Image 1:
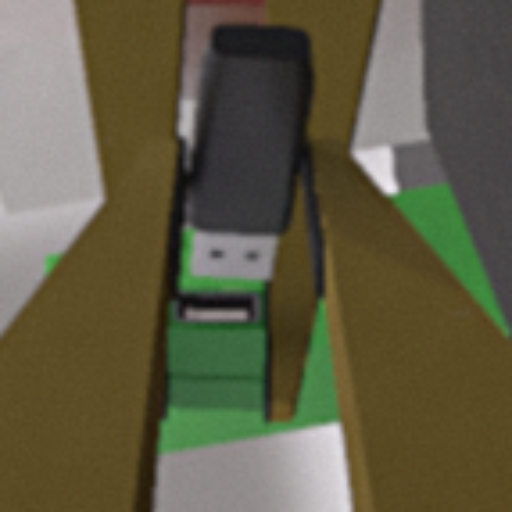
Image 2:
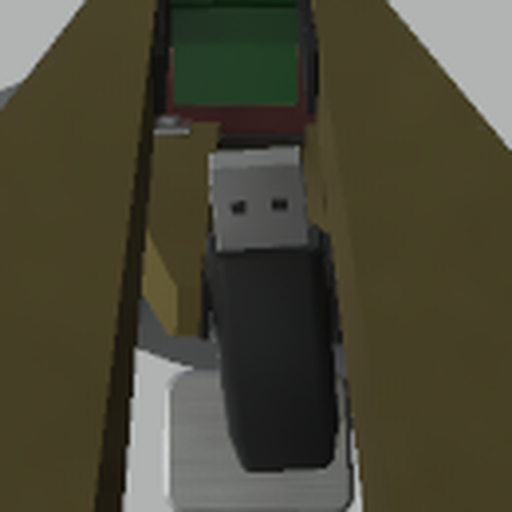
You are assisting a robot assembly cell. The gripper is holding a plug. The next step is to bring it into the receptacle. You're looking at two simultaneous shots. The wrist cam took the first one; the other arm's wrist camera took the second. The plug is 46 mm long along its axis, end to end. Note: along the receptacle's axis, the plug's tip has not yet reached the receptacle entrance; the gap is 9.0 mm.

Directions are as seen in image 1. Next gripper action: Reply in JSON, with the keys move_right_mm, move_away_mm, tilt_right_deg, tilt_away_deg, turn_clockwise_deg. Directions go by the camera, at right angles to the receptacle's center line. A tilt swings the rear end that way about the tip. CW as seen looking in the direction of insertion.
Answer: {"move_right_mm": -2.3, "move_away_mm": -0.7, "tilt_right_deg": -5, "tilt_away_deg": 0, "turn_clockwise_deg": 1}
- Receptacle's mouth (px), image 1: (216, 306)
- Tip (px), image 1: (231, 266)
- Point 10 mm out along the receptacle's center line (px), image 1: (215, 266)
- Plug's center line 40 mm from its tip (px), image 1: (256, 74)
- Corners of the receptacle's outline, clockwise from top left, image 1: (178, 294), (254, 295), (255, 319), (177, 318)
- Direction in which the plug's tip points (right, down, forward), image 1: [-0.05, 0.75, 0.66]
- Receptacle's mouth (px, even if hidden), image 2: (235, 91)
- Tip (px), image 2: (254, 157)
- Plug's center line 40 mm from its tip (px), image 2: (282, 418)
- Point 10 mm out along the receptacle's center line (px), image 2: (236, 161)
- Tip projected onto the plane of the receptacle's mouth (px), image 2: (254, 93)
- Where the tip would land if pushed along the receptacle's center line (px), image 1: (231, 303)
